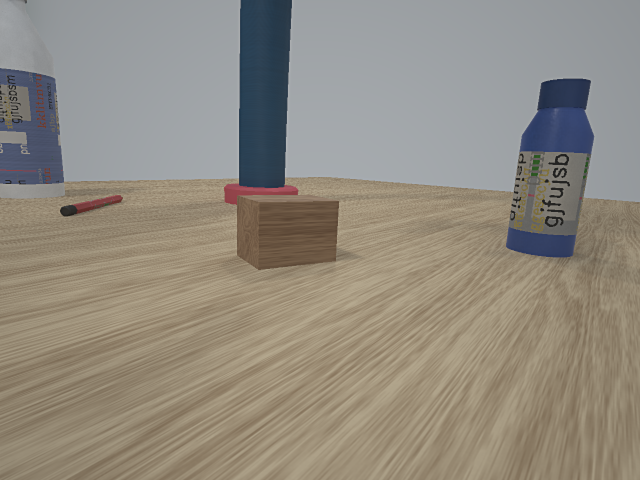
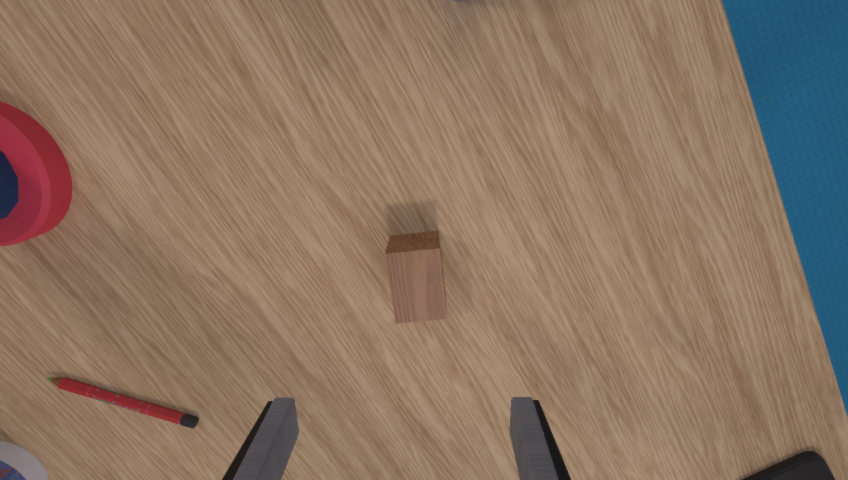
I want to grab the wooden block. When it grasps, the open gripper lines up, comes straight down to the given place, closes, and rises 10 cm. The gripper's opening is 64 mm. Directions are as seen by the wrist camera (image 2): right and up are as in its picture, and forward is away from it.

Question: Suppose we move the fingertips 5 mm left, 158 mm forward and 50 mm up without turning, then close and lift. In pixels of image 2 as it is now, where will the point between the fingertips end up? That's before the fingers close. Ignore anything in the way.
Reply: (406, 244)

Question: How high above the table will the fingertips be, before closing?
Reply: 4 mm

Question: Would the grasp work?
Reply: Yes.

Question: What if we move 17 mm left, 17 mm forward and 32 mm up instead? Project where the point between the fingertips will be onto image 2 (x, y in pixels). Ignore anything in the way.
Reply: (354, 302)

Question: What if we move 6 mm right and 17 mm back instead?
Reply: (421, 441)

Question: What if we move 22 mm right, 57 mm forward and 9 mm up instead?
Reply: (461, 340)
